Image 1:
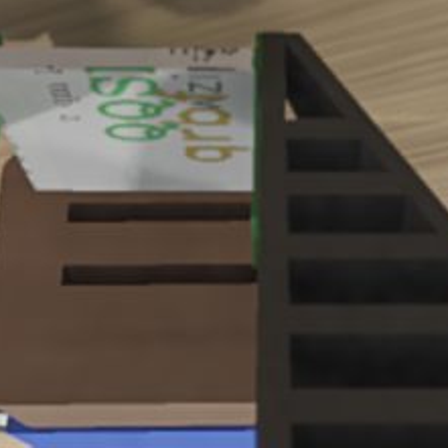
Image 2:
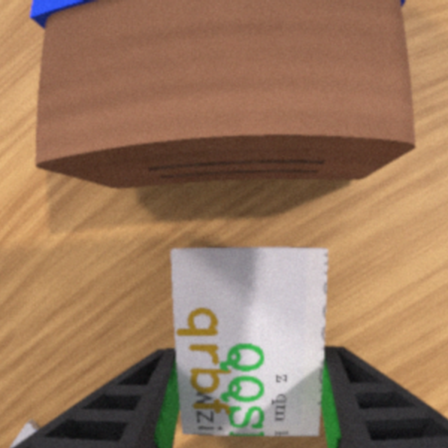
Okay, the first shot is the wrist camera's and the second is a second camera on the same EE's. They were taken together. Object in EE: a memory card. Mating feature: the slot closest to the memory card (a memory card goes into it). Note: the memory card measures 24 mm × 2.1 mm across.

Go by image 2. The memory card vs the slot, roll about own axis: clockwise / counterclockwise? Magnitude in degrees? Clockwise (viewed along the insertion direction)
0.6 degrees clockwise

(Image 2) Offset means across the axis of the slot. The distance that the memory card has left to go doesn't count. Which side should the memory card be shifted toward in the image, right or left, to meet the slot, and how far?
Left, 1.5 mm

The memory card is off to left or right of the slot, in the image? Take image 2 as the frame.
Right

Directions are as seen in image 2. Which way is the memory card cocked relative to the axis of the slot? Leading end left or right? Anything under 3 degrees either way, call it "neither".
neither

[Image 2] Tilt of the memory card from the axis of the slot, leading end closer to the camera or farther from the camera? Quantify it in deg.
1.1 degrees closer

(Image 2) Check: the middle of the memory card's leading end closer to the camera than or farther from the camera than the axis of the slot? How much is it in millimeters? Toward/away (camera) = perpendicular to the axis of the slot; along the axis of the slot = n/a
0.1 mm closer

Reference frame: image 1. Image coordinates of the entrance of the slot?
[168, 212]

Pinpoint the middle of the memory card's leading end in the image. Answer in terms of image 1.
[145, 181]

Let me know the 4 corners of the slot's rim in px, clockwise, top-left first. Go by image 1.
[67, 203], [269, 201], [269, 221], [66, 223]

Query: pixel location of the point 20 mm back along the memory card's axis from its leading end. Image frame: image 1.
[127, 111]

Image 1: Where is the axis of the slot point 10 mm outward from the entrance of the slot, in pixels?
[160, 186]

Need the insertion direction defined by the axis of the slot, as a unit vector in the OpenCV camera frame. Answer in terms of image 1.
[0.00, 0.50, 0.87]

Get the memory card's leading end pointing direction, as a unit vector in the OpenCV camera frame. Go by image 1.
[-0.02, 0.51, 0.86]

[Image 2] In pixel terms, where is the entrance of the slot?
[237, 172]

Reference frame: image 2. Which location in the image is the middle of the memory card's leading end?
[249, 247]

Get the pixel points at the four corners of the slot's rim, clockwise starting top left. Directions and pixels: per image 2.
[158, 176], [318, 170], [316, 172], [162, 178]

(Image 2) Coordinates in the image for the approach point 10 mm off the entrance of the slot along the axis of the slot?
[239, 235]

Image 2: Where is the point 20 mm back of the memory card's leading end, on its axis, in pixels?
[249, 369]

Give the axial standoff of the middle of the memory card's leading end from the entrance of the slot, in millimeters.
11.9

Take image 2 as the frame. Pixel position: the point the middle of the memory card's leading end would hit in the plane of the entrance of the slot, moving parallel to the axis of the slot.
[247, 171]

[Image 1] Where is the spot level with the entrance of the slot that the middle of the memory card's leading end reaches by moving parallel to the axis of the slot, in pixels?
[155, 212]
